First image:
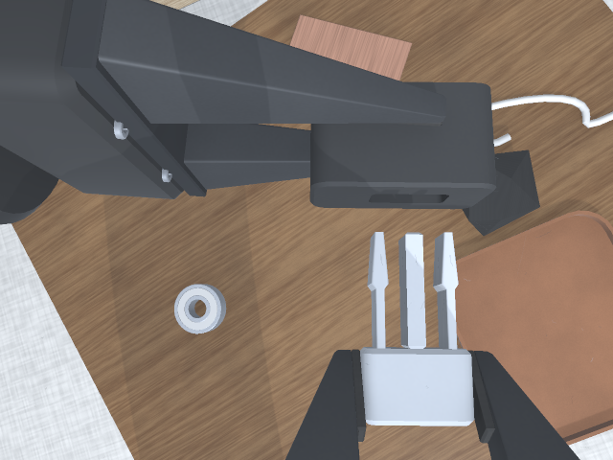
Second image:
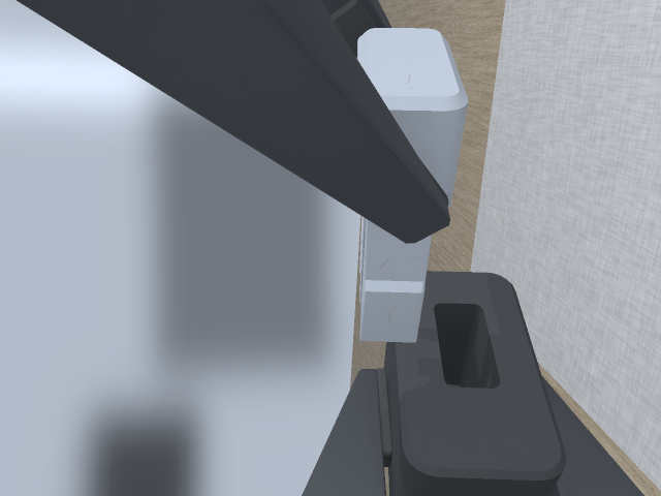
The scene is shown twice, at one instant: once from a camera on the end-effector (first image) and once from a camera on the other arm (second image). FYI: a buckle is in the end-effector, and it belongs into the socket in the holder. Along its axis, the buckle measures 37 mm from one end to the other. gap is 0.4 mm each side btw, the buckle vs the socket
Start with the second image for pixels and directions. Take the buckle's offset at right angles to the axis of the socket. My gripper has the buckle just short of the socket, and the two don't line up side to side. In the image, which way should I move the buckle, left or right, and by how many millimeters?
Right, 13.1 mm

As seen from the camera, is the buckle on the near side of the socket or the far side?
near
